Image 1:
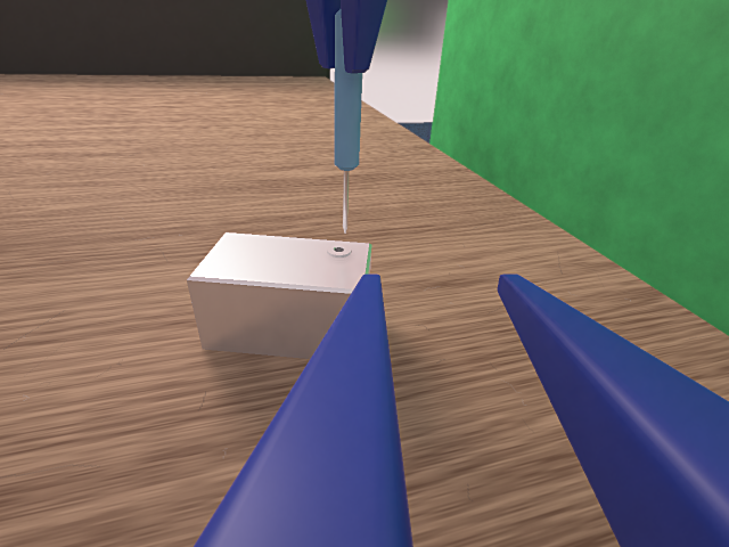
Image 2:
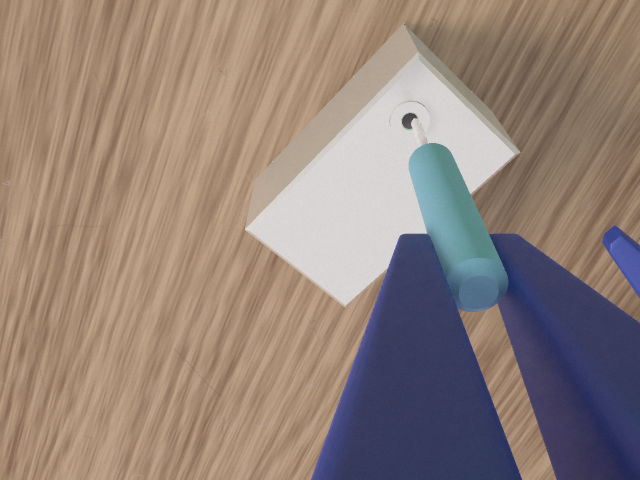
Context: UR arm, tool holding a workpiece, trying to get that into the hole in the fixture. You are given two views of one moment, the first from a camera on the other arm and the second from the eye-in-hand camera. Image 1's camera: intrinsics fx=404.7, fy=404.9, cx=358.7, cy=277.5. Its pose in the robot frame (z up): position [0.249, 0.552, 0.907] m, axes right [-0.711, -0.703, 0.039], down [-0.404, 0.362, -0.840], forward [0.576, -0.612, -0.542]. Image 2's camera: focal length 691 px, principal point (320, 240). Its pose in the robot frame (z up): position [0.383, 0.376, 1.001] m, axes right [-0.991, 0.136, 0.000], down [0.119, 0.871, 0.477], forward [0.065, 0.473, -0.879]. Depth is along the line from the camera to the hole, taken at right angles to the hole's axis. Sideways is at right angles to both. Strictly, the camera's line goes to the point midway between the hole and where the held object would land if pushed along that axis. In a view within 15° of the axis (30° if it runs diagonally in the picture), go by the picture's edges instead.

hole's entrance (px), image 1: (339, 249)
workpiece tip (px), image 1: (345, 233)
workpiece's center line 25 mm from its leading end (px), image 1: (346, 179)
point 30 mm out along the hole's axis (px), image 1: (340, 185)
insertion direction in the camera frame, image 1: [-0.04, 0.84, 0.54]
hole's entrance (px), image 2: (410, 121)
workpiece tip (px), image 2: (414, 118)
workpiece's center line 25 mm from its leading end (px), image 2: (427, 153)
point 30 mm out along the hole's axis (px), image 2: (424, 162)
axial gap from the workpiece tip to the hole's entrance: 7.1 mm
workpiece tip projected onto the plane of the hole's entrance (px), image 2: (411, 110)
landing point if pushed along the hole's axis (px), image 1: (344, 247)
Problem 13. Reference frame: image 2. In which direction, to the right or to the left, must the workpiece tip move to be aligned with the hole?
left
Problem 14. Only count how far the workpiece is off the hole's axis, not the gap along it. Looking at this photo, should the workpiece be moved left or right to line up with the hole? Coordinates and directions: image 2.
It should be moved left.
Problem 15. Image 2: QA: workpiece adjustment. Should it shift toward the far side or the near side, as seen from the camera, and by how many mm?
Far side, 2.9 mm
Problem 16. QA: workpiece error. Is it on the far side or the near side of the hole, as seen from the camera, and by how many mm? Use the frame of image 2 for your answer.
Near side, 2.9 mm
